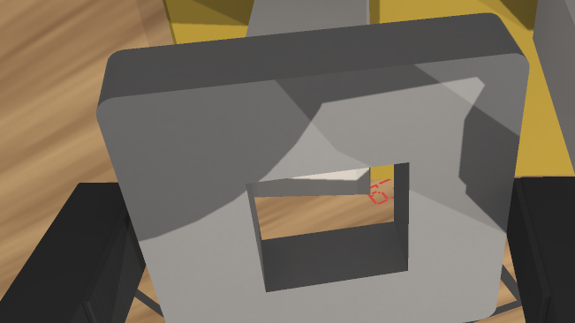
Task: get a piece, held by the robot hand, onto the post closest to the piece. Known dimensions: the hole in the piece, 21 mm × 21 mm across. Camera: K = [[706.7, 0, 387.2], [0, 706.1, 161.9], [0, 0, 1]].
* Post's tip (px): (303, 159)
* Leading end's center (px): (324, 180)
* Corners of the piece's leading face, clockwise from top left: (101, 50), (503, 9), (476, 269), (183, 314)
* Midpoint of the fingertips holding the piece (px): (329, 208)
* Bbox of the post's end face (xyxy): [243, 117, 357, 197]
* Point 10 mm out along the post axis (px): (298, 205)
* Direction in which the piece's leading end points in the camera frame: [-0.19, -0.63, 0.76]
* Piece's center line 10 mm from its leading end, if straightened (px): (320, 230)
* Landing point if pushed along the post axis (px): (326, 156)
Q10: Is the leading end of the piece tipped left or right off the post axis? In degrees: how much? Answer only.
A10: 9° left
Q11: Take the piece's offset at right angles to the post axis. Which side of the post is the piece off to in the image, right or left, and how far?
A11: Right, 3.4 mm
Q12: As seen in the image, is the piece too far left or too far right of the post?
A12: Too far right
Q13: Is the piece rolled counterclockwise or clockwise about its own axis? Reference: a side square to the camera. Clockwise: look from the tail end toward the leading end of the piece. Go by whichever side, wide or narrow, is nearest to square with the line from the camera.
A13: Clockwise
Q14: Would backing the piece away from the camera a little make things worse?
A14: No
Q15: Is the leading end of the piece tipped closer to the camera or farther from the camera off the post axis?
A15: Farther
